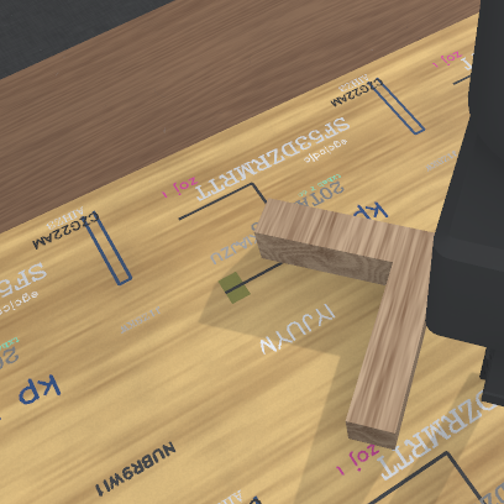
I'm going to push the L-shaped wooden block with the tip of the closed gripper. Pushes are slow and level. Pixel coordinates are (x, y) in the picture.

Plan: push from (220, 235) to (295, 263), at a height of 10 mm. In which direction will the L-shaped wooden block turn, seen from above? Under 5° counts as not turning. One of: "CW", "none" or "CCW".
none
